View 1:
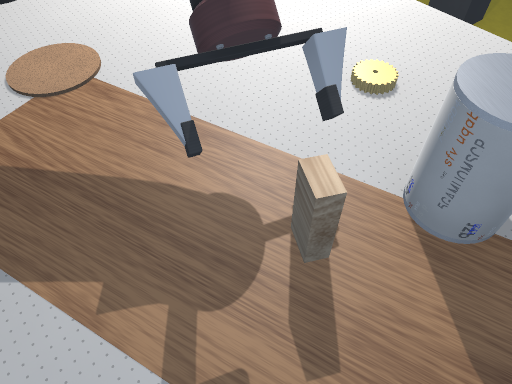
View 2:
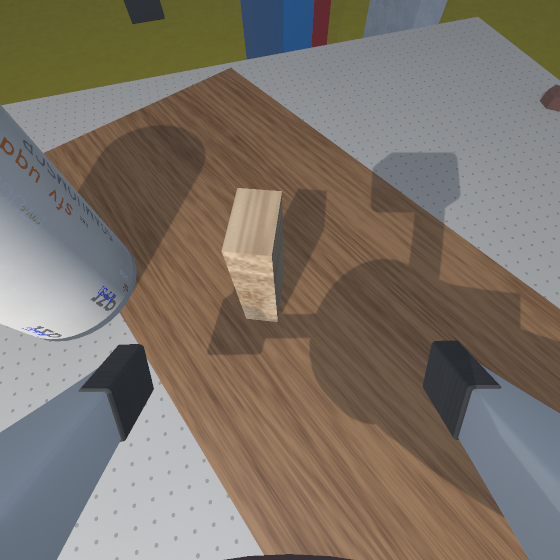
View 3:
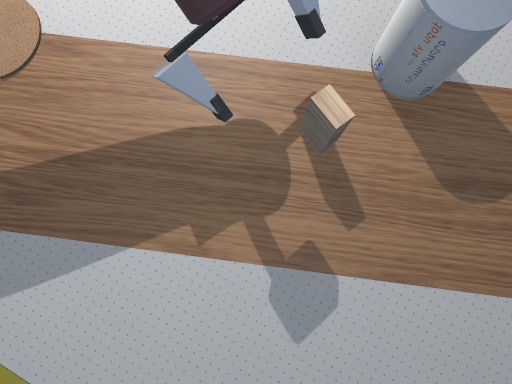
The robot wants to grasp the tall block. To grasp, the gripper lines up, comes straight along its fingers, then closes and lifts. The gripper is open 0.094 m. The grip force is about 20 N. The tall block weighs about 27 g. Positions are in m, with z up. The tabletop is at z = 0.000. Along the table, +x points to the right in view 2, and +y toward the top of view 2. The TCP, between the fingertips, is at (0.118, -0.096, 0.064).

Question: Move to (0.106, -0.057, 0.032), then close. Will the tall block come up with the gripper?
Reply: Yes

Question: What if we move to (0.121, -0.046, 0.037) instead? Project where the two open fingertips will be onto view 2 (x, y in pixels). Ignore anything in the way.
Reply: (197, 275) and (386, 272)

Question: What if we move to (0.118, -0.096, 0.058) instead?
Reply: (155, 370) and (420, 368)
